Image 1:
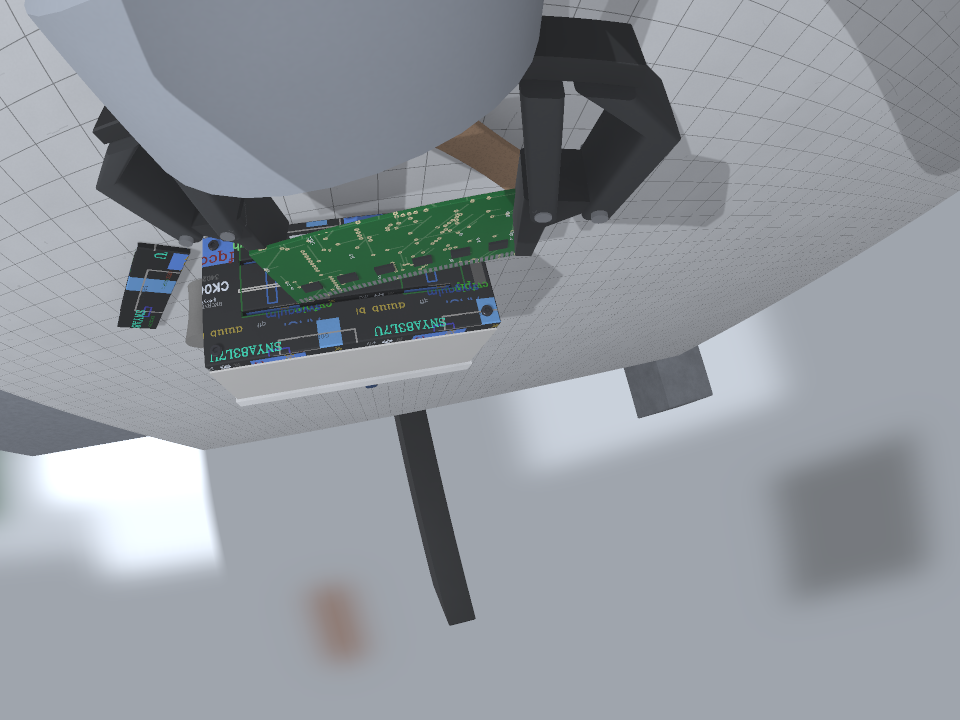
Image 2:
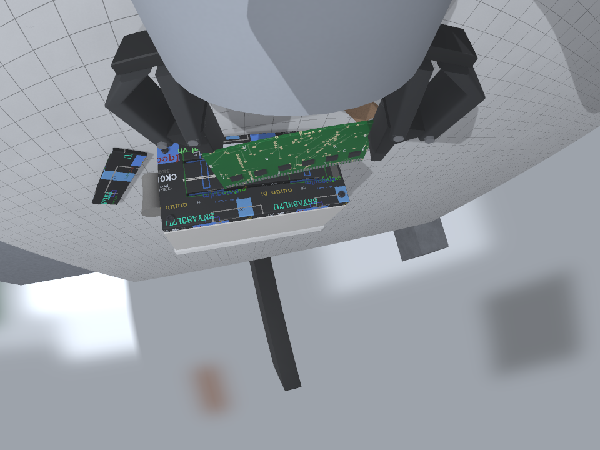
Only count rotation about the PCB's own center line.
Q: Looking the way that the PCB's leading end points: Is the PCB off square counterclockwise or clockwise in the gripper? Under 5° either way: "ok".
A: counterclockwise
